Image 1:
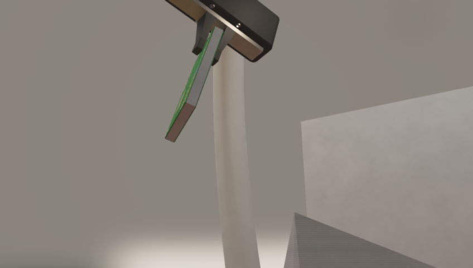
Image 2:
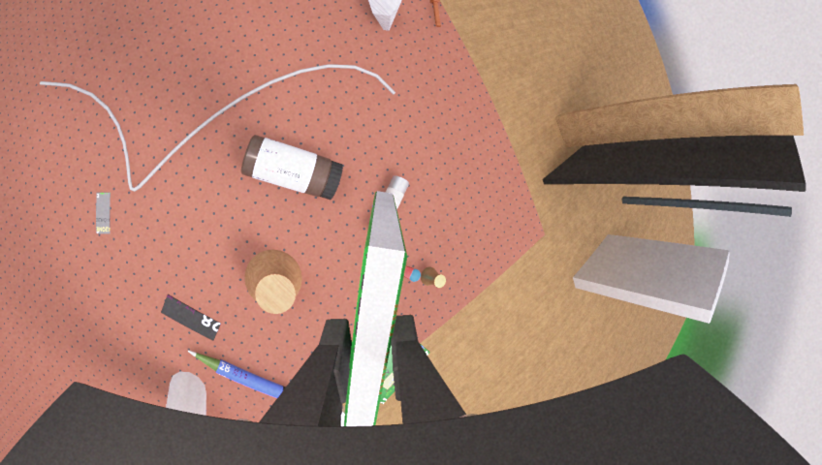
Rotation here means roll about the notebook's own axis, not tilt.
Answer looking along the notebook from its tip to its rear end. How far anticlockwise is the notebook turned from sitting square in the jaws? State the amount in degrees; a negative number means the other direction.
13
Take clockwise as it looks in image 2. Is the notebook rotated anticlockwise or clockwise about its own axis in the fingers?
Clockwise
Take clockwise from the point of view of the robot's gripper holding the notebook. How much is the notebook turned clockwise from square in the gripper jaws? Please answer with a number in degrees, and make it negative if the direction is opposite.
13
